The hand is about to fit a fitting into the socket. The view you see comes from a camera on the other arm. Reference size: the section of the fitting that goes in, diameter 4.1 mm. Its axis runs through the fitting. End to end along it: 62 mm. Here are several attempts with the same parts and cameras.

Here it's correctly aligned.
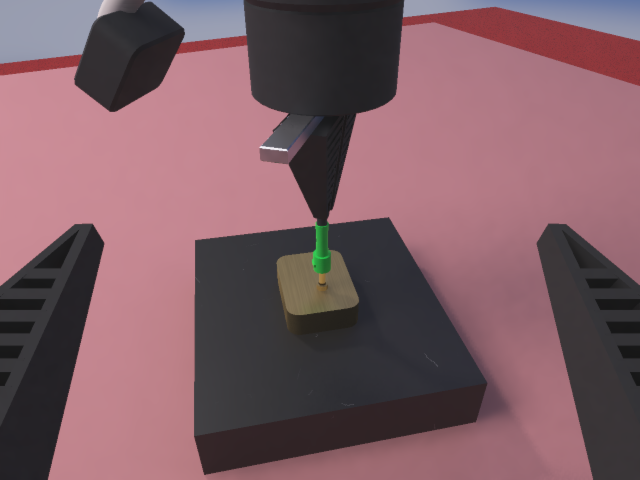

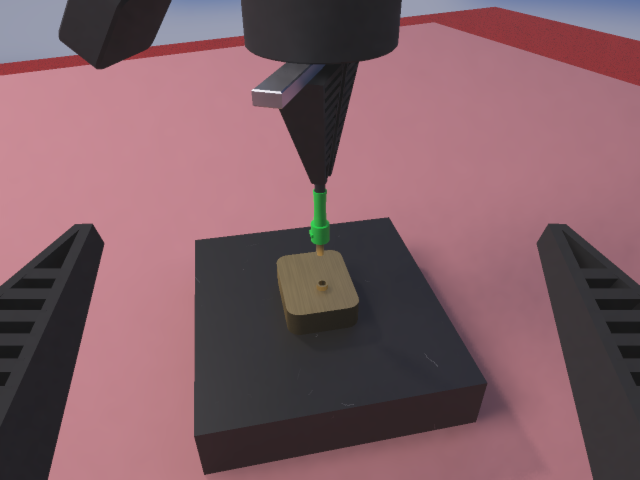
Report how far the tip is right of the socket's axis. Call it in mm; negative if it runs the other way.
-1.1
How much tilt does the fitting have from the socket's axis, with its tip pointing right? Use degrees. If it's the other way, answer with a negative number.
0
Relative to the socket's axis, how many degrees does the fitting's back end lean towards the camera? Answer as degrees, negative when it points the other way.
0
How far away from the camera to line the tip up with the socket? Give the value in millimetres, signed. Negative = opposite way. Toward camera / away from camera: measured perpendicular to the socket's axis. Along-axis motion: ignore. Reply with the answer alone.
0.2
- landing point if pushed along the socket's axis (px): (320, 283)

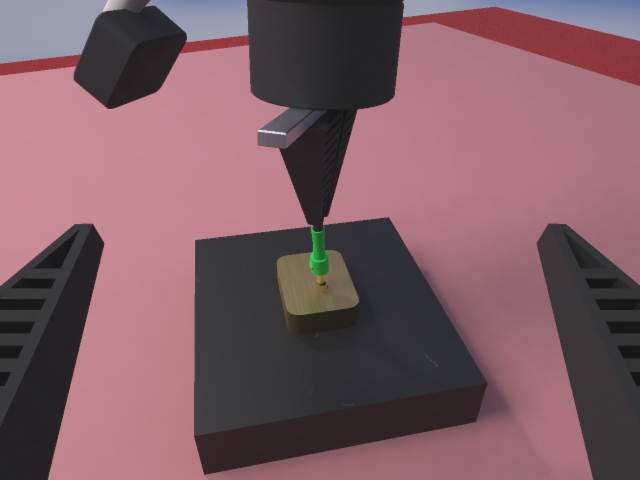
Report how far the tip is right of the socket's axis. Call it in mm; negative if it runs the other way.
-0.7
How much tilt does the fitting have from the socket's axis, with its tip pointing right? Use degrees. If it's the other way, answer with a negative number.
2
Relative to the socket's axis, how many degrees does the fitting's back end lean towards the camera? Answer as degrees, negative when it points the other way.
6
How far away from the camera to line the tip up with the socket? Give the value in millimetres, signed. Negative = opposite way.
-0.8
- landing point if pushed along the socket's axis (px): (321, 282)

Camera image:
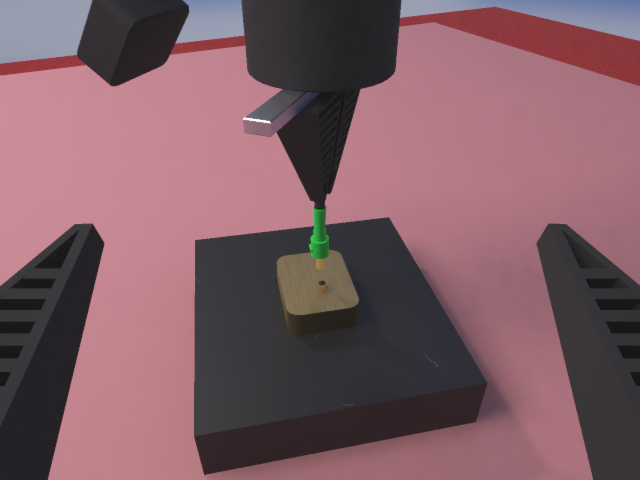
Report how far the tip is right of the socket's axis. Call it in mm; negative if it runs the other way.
-1.3
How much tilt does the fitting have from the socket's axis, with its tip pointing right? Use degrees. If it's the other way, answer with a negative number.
0
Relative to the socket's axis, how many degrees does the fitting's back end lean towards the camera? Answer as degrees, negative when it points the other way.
0
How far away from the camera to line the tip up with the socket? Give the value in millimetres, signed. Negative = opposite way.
-1.6
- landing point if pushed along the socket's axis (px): (320, 281)

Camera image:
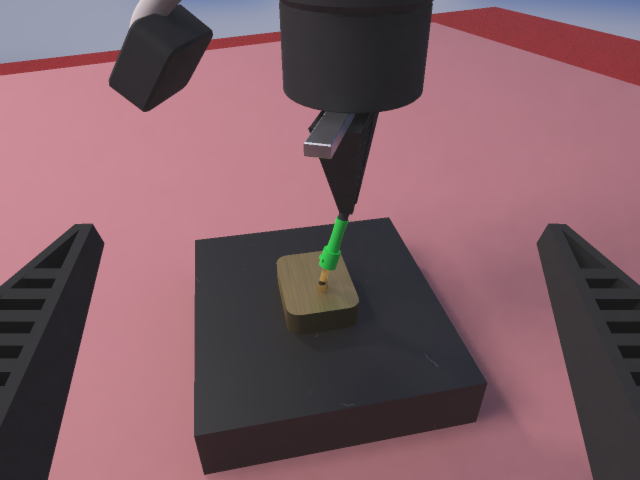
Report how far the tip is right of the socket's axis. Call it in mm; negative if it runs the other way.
0.4
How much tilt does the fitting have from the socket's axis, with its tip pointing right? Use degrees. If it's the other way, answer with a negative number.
-16
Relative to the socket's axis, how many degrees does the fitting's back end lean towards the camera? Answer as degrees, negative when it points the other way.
-9
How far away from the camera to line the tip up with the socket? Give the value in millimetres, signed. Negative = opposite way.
-1.4
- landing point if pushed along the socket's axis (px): (322, 281)

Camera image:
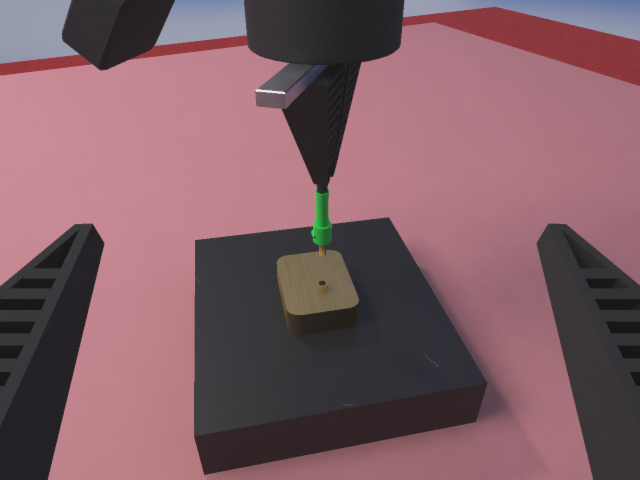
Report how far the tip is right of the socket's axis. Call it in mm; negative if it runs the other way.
0.2
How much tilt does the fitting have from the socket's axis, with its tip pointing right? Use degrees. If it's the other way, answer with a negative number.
0
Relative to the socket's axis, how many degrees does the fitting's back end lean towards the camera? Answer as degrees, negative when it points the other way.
0
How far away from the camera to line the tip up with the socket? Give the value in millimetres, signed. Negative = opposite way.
0.1
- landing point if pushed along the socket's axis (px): (322, 283)
